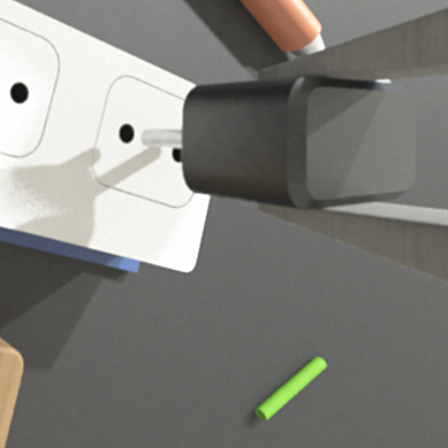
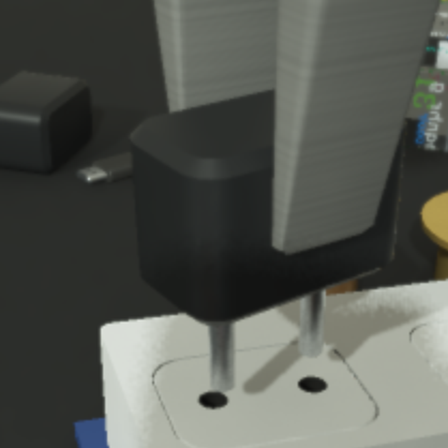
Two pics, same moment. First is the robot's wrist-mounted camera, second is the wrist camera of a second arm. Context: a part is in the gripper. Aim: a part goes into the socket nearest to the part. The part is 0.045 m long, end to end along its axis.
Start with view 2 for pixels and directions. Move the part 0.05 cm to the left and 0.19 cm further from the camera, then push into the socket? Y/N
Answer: No. Roll the part 16.8° clockwise, as seen from its rear end. Then make that move, and guide it straight in.
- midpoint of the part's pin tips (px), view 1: [172, 137]
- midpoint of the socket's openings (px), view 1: [153, 143]
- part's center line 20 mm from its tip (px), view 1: [242, 139]
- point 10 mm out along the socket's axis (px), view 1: [182, 144]
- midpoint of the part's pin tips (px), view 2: [267, 369]
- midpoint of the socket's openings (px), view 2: [263, 392]
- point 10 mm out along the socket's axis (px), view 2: [266, 345]
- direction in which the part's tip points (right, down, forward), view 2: [-0.01, 0.80, 0.60]
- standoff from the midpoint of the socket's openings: 0.62 cm
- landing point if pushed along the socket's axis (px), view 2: [266, 398]
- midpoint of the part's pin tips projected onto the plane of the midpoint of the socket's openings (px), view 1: [155, 136]
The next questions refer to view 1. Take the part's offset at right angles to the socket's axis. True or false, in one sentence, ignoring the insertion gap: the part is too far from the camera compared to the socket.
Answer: True, it is too far from the camera.
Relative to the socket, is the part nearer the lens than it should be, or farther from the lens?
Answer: Farther
